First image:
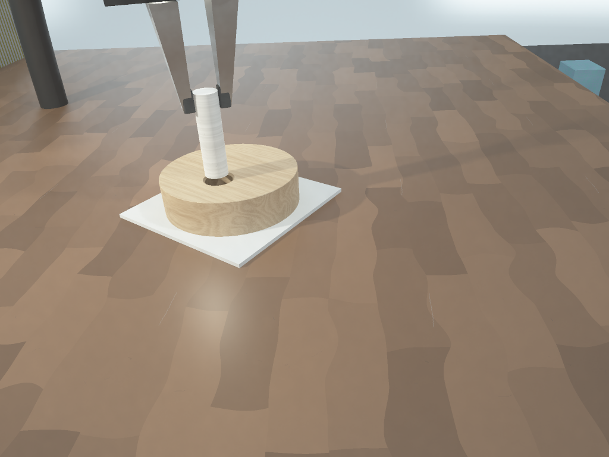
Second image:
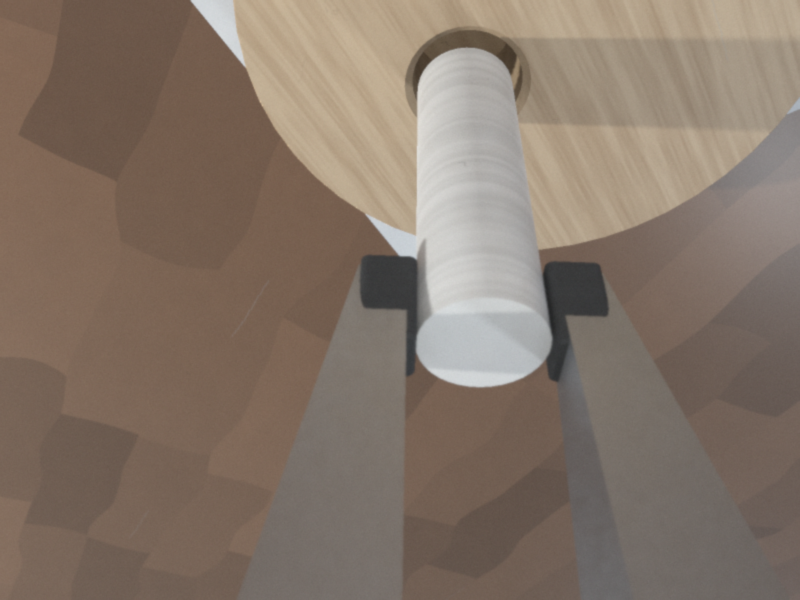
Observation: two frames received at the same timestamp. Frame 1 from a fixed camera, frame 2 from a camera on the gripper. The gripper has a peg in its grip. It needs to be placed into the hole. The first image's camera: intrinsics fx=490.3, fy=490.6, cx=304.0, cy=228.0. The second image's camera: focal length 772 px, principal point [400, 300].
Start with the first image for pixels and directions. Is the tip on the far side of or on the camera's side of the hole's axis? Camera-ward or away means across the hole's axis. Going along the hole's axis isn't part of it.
Far side
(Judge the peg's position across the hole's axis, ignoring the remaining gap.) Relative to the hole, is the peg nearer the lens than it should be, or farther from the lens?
Farther
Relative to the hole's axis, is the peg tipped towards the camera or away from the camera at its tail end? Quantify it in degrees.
0°
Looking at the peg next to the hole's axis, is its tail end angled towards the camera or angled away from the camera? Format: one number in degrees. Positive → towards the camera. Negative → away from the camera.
0
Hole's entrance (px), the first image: [218, 178]
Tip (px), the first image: [216, 173]
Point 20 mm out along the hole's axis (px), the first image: [215, 157]
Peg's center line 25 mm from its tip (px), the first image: [212, 147]
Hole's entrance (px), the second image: [467, 85]
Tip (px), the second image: [464, 91]
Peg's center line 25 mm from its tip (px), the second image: [469, 158]
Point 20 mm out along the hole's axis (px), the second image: [471, 136]
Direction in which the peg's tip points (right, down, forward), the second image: [0.02, -0.72, 0.70]
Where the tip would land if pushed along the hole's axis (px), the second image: [464, 81]
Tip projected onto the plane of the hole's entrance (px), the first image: [217, 178]
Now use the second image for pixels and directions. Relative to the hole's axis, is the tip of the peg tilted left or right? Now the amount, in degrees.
0°
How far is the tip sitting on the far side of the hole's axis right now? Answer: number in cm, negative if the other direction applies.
-0.12
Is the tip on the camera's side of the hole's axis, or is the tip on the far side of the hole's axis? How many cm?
0.12 cm to the camera's side
